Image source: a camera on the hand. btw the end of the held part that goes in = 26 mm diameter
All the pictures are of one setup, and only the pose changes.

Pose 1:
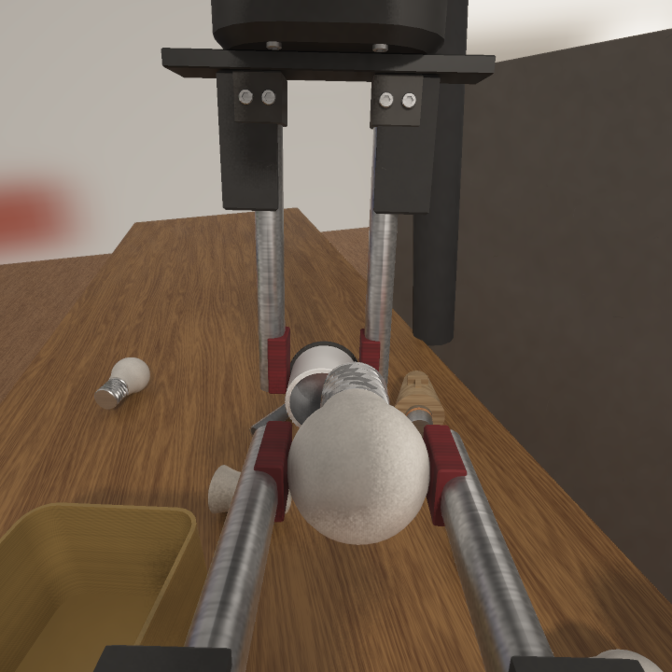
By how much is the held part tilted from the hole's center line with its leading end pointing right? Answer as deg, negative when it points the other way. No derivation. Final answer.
0.0
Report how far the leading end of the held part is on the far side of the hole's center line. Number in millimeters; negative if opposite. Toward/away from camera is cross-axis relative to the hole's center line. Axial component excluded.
-10
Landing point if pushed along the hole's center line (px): (353, 381)
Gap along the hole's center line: 9 mm

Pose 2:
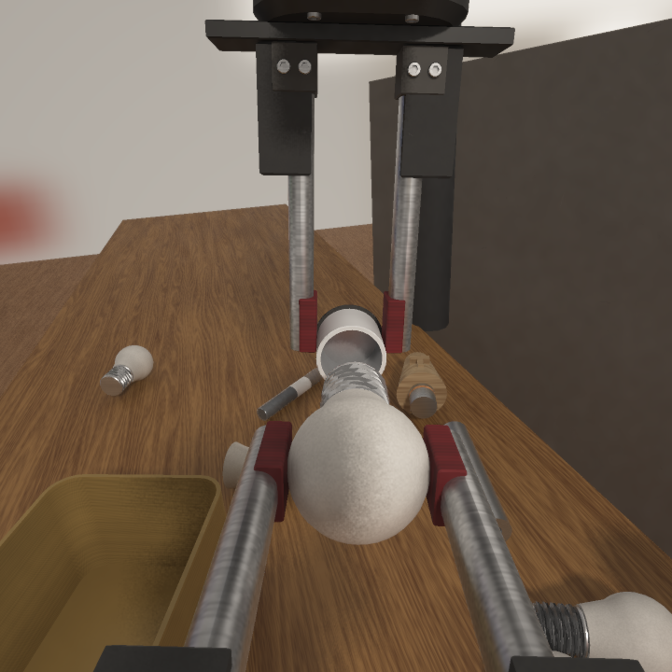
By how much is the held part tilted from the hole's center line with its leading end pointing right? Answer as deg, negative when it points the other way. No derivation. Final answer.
+1.9
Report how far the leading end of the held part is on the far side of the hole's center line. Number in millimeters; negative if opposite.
+2
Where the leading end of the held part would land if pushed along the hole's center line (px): (350, 364)
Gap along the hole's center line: 27 mm

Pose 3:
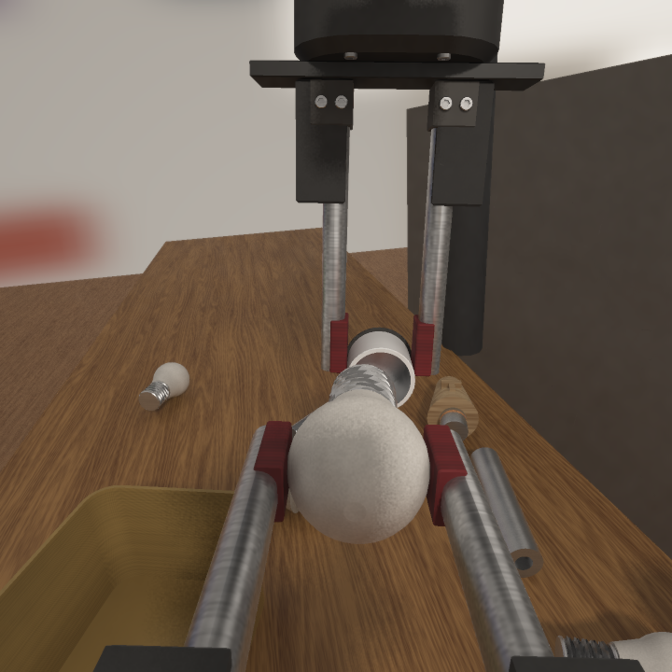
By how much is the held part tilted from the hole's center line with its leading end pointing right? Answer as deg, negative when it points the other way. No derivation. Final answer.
+1.9
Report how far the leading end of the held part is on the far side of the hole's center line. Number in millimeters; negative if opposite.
-7
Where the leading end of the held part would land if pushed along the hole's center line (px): (363, 367)
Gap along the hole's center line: 29 mm

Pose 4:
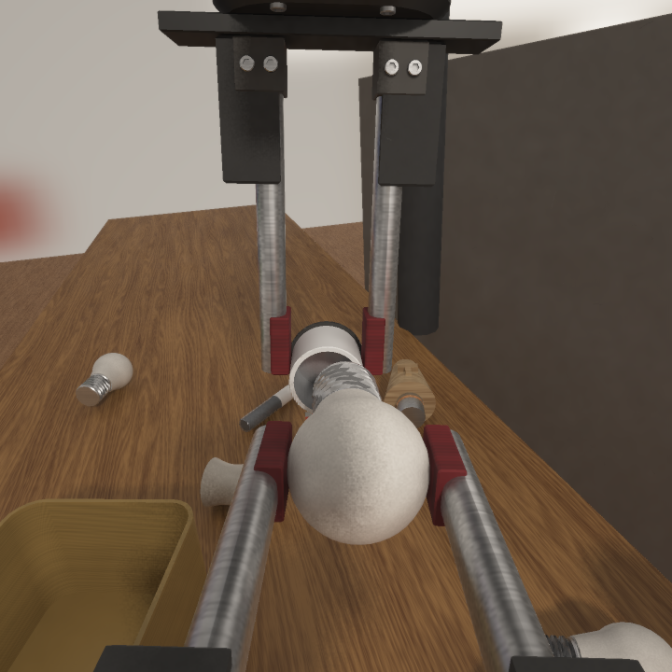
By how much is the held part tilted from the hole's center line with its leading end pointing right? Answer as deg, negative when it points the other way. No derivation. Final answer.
-1.3
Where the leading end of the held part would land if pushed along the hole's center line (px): (343, 381)
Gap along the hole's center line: 8 mm

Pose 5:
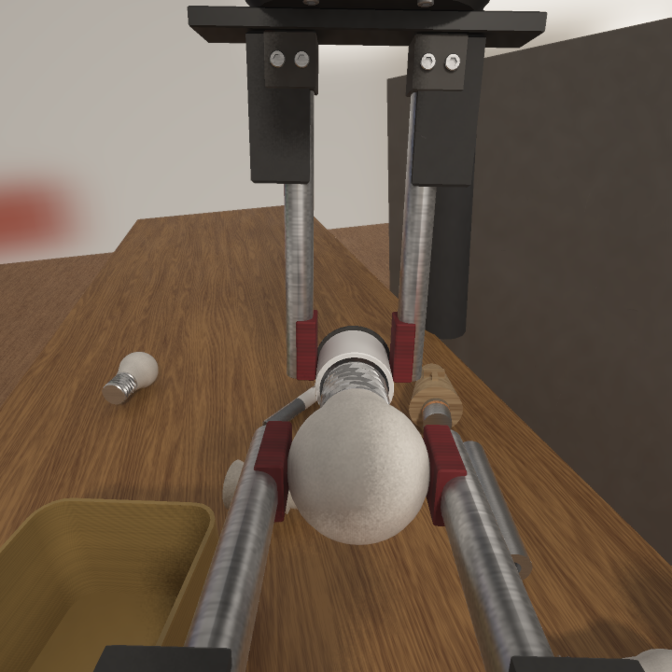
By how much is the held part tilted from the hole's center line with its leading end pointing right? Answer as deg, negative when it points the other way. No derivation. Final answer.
0.0
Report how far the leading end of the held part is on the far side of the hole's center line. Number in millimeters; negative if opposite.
0
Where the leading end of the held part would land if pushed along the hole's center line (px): (354, 389)
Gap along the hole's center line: 0 mm
